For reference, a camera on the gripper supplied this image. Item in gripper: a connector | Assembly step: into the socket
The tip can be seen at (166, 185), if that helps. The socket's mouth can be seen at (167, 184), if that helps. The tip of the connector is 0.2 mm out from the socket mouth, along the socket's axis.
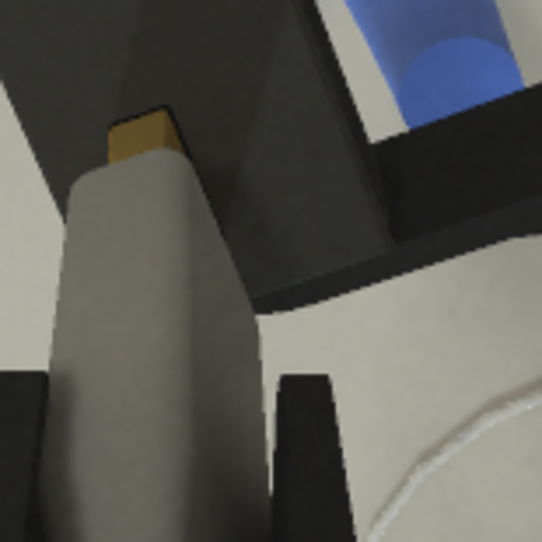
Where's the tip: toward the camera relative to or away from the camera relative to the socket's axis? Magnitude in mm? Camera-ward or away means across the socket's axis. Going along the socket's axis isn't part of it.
0.0 mm
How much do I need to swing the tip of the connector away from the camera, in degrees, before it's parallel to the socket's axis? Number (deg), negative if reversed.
0
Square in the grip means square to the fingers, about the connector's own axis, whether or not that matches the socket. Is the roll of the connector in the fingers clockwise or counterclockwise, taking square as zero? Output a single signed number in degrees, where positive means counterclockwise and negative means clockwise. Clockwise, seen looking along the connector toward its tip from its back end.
22
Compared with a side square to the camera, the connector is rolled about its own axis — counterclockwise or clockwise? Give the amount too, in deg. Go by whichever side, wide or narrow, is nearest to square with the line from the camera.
22° counterclockwise
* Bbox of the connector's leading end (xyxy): [109, 107, 222, 261]
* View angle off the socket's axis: 26°
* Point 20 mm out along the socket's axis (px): (165, 318)
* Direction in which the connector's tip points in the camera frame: [-0.01, -0.33, 0.95]
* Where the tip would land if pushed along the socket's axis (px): (166, 184)
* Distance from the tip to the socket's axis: 0.1 mm
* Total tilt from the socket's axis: 0°
